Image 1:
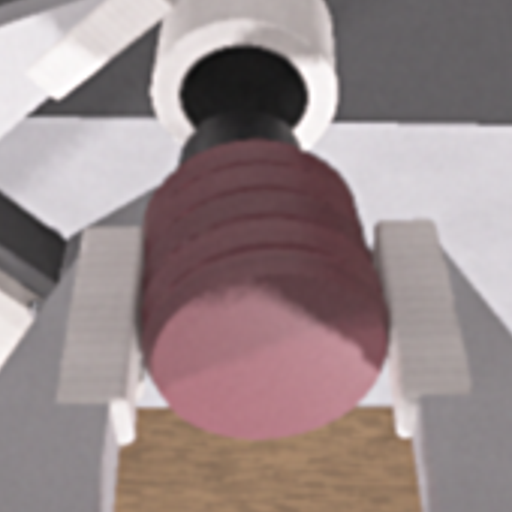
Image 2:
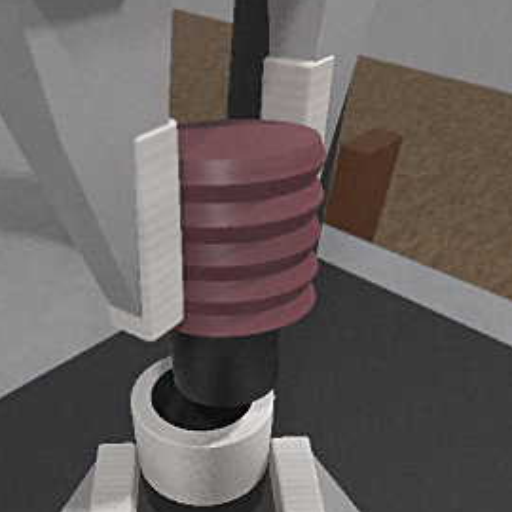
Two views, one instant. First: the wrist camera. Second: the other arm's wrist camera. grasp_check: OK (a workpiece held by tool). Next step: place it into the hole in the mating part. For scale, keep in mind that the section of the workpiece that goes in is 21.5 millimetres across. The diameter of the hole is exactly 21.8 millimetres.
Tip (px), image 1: (240, 160)
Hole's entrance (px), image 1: (244, 98)
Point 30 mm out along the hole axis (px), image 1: (238, 223)
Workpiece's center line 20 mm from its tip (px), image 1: (251, 235)
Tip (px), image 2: (225, 378)
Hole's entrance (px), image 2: (201, 394)
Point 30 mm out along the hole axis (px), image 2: (198, 275)
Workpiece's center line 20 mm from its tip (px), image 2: (224, 287)
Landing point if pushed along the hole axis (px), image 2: (225, 407)
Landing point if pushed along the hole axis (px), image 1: (242, 128)
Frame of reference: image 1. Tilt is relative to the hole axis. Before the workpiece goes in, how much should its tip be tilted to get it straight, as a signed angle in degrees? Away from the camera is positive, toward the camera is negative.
-7°
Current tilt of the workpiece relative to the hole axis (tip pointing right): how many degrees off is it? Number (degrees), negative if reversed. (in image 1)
-6
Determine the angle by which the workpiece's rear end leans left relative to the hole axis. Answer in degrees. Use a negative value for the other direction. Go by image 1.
-6
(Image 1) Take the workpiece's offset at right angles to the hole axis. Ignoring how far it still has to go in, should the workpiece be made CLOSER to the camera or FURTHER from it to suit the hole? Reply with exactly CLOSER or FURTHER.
CLOSER
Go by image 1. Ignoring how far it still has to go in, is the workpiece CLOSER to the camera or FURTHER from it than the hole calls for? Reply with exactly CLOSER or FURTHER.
FURTHER
